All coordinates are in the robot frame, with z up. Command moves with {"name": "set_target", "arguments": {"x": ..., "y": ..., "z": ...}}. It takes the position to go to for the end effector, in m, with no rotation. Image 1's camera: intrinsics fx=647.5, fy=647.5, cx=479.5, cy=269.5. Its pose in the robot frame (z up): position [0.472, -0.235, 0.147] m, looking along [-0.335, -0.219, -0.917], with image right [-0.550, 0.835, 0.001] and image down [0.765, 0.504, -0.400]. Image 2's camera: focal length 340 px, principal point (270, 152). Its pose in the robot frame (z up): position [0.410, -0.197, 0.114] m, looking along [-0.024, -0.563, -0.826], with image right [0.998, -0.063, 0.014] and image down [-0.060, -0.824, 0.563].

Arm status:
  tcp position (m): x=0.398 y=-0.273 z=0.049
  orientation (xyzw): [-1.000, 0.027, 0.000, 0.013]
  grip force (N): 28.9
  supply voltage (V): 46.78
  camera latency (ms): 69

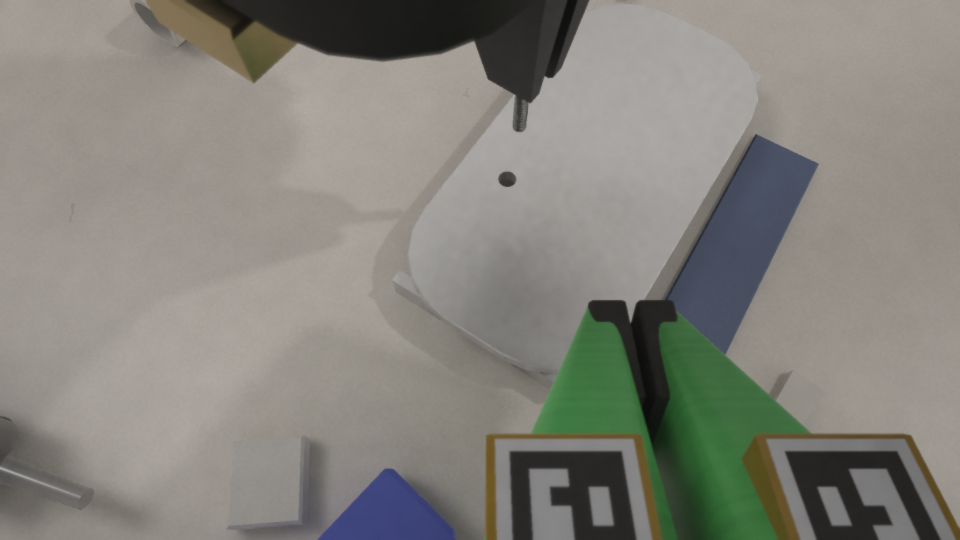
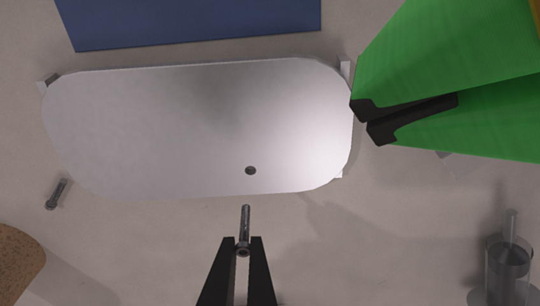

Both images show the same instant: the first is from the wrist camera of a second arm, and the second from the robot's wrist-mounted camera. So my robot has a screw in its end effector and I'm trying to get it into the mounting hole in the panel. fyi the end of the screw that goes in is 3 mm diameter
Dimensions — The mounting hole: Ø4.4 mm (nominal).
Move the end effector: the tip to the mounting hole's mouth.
{"name": "set_target", "arguments": {"x": 0.399, "y": -0.275, "z": 0.027}}
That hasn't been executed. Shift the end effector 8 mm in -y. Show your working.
Now at x=0.398 y=-0.273 z=0.049
Move by x=0.000 y=-0.008 z=0.000
x: 0.398 + 0.000 = 0.398
y: -0.273 - 0.008 = -0.281
z: 0.049 + 0.000 = 0.049
So: {"name": "set_target", "arguments": {"x": 0.398, "y": -0.281, "z": 0.049}}
